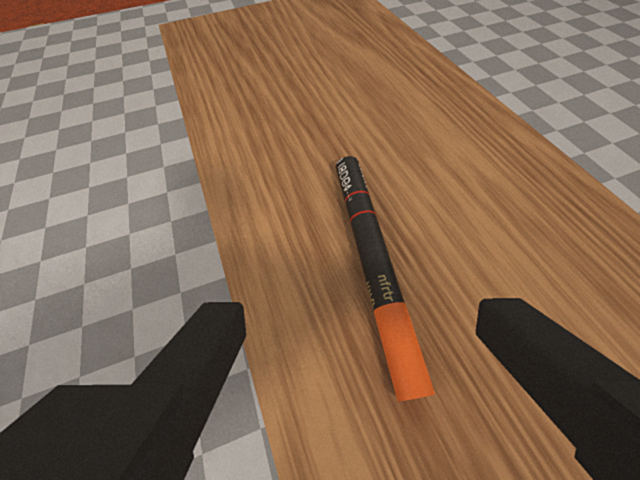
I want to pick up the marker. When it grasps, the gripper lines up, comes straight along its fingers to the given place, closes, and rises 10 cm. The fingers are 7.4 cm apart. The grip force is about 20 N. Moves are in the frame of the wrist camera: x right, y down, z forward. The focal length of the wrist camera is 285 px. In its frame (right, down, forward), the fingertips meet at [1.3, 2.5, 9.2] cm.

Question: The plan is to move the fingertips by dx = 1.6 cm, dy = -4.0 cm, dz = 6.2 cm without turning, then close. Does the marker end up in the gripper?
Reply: No.

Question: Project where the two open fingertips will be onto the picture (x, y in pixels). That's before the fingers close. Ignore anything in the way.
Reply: [304, 213] and [442, 210]

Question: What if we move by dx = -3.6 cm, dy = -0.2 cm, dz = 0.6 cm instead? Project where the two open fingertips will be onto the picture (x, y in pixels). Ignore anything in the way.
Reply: [148, 309] and [361, 306]

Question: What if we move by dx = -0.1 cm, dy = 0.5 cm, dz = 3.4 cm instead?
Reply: [263, 309] and [430, 307]

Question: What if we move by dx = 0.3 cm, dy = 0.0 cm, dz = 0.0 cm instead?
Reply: [255, 318] and [485, 315]

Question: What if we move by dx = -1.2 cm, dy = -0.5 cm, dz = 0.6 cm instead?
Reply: [215, 301] and [430, 298]

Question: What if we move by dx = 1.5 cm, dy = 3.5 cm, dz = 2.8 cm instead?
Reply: [297, 383] and [474, 381]

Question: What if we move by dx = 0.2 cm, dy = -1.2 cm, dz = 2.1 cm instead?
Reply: [264, 273] and [451, 270]

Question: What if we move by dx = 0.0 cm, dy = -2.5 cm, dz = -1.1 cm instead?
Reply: [236, 244] and [496, 239]

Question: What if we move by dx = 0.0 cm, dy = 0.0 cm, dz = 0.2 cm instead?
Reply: [247, 318] and [472, 315]
